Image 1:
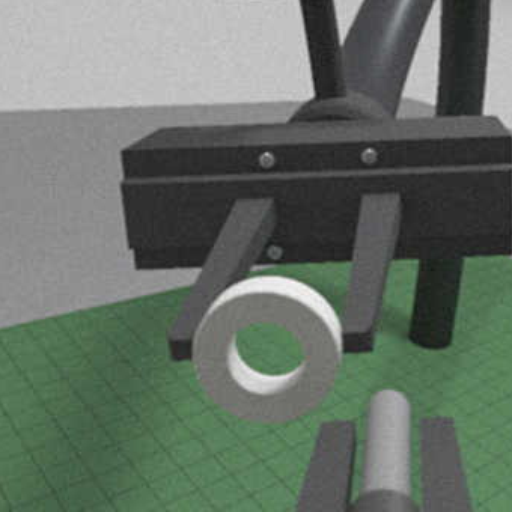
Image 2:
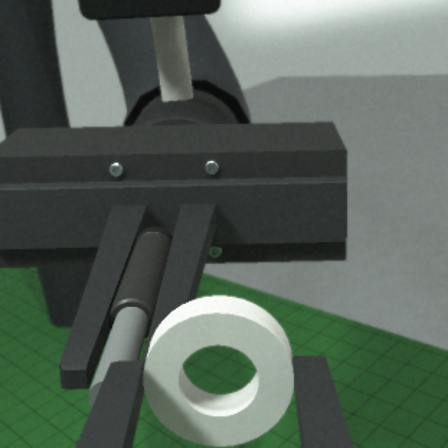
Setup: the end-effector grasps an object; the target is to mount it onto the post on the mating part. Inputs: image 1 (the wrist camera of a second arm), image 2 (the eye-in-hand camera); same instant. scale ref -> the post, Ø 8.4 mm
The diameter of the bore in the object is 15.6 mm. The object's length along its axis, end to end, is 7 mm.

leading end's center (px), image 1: [265, 358]
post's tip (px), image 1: [388, 409]
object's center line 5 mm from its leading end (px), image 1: [270, 346]
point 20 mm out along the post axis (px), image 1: [390, 358]
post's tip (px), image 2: [108, 398]
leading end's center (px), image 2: [220, 360]
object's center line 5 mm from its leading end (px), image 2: [219, 375]
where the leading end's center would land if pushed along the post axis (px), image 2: [220, 352]
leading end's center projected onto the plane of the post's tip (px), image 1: [262, 366]
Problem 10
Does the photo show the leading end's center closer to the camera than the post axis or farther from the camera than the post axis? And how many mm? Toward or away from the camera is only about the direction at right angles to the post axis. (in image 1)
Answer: closer, 4 mm
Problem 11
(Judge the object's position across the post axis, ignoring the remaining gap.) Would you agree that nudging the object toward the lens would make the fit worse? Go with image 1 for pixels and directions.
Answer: Yes
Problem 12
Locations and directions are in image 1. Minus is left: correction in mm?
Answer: 26 mm
